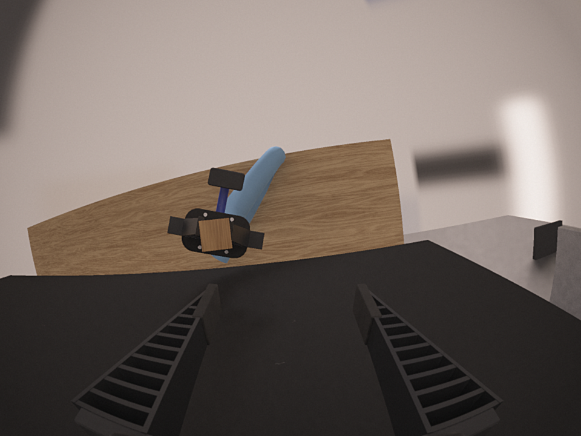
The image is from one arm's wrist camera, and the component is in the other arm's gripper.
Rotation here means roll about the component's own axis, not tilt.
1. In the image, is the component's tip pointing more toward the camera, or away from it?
Toward

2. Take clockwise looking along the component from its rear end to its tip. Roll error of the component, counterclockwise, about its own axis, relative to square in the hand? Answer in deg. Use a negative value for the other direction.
-16

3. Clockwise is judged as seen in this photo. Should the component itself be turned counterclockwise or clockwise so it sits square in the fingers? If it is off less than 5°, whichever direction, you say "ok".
Clockwise

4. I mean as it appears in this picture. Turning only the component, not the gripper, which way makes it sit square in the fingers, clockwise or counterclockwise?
Clockwise
